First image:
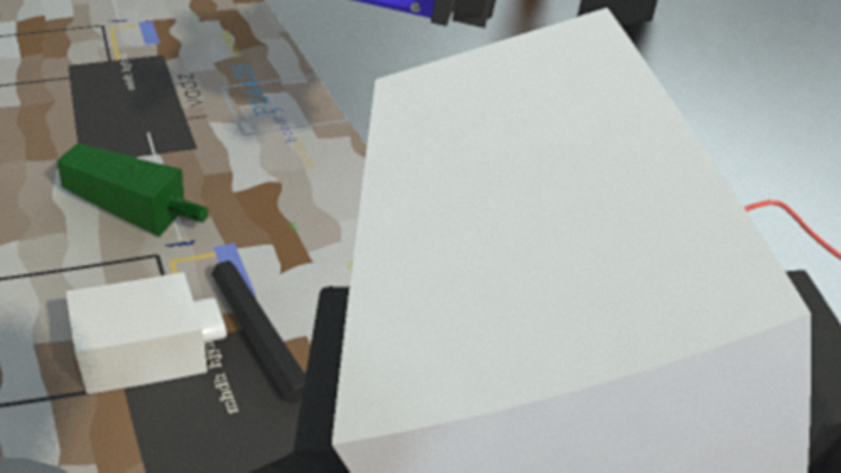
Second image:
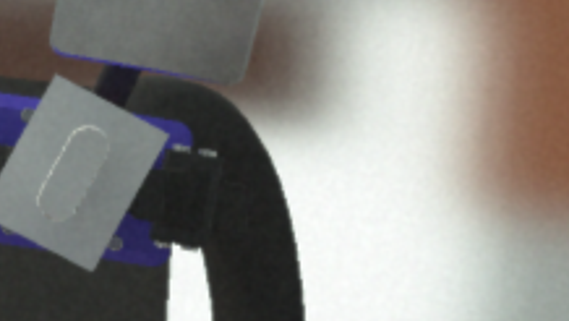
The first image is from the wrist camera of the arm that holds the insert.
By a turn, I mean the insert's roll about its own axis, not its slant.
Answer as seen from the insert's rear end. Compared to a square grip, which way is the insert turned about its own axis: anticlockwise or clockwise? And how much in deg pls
Anticlockwise, 19 degrees
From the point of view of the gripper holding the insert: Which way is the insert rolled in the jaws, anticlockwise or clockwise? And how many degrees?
Anticlockwise, 19 degrees
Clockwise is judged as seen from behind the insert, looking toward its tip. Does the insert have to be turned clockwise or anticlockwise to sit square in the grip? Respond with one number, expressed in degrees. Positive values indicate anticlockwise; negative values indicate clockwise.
-19
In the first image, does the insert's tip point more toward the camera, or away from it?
Away
